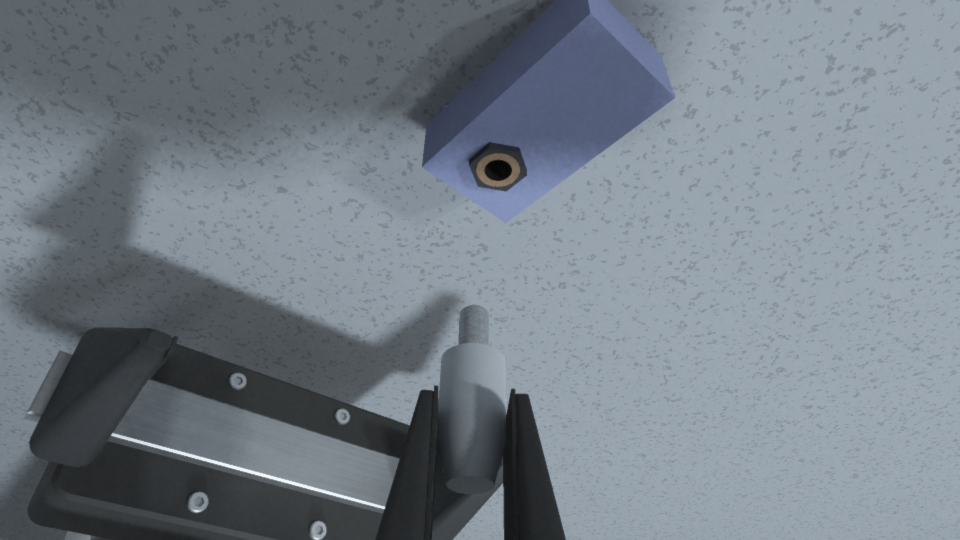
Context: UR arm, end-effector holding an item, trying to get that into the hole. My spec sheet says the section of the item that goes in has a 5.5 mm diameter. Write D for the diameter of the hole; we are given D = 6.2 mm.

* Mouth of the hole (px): [498, 170]
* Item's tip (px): [474, 310]
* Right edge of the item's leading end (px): [484, 310]
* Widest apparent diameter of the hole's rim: 28 px
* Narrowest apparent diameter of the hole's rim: 21 px
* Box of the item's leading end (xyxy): [464, 304, 484, 316]
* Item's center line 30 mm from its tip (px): [470, 464]
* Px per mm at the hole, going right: 4.5
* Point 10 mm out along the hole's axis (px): [498, 201]
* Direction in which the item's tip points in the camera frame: [0.01, -0.76, 0.65]
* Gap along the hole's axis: 35.9 mm

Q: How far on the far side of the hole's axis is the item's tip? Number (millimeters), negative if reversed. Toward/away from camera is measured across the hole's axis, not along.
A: 3.7

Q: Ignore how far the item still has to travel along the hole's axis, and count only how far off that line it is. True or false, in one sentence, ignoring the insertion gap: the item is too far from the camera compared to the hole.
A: True, it is too far from the camera.

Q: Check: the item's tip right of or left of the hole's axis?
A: Left

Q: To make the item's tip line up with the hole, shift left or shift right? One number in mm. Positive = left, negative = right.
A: -4.7

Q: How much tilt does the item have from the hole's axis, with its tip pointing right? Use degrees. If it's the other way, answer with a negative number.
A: 0
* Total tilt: 0 degrees
